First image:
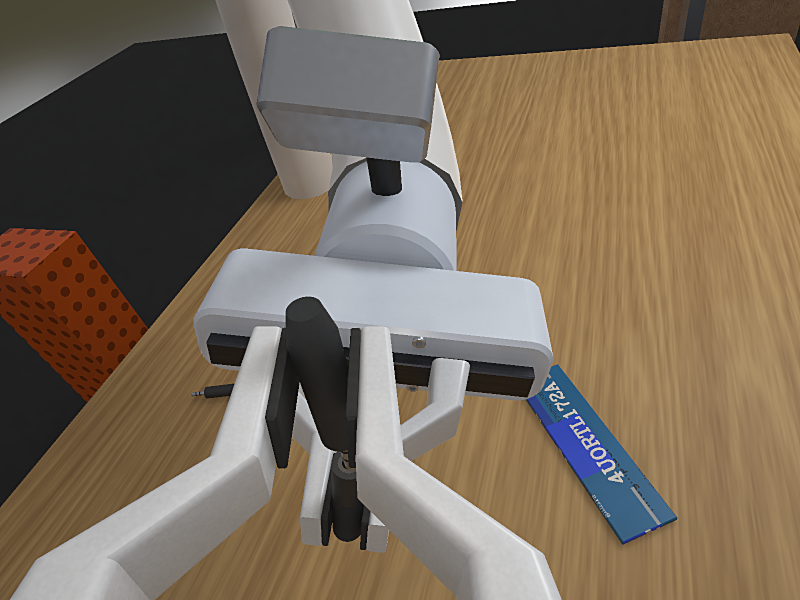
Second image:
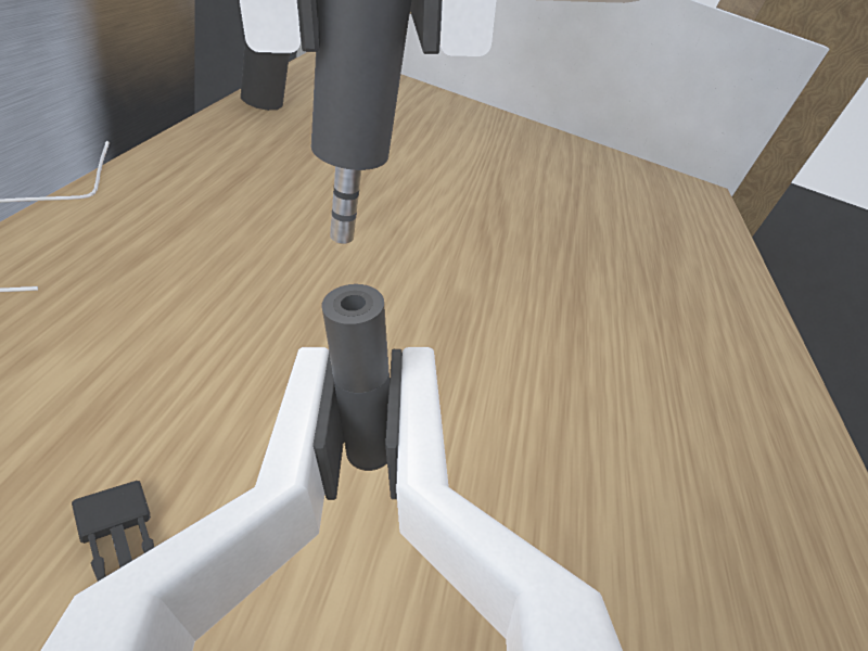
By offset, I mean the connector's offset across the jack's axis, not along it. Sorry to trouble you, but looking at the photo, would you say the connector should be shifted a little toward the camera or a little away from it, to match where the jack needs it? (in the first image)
away
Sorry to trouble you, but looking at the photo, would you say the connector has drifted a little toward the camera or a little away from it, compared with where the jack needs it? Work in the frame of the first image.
toward
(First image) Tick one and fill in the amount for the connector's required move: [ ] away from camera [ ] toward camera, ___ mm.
Away from camera, 5.2 mm
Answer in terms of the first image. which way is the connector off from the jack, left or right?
right
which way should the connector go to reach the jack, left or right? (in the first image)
left
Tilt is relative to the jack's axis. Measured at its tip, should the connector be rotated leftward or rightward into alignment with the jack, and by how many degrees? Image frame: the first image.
Leftward, 10°
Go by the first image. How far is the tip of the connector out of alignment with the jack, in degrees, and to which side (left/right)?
10 degrees, right
